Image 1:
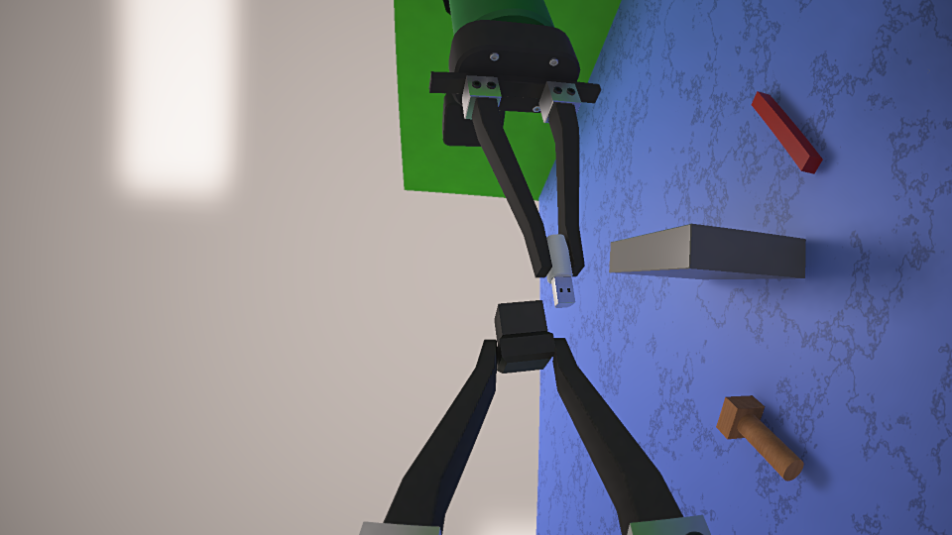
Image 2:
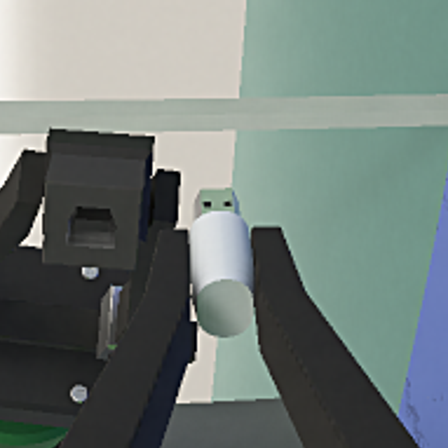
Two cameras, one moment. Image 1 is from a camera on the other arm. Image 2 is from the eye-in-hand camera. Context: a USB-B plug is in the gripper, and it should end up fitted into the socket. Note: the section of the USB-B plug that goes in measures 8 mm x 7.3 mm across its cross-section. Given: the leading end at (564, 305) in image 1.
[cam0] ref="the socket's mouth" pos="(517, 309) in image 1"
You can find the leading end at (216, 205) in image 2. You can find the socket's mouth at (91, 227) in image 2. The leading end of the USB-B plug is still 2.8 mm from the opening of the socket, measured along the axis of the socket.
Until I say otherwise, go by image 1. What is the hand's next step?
Swing the USB-B plug's rear end 2 degrees left and 5 degrees away from the camera, pivoting on its leading end. Turn it 6 degrees clockwise, as seen from its rear end. Move the USB-B plug 19.5 mm left and 12.6 mm toward the camera. Then guide it straight in.
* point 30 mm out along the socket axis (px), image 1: (507, 245)
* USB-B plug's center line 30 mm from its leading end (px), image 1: (554, 242)
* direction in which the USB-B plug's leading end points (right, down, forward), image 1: [0.08, 0.93, -0.36]
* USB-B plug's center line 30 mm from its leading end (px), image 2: (224, 303)
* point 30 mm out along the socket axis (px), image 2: (78, 311)
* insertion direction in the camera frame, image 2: [0.05, -0.32, 0.95]
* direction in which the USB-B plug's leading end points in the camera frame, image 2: [0.03, -0.40, 0.91]
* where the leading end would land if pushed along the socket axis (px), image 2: (215, 199)
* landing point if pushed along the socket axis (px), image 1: (565, 311)
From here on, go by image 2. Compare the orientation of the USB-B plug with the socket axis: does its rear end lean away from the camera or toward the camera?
away
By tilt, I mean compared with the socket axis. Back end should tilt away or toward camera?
toward
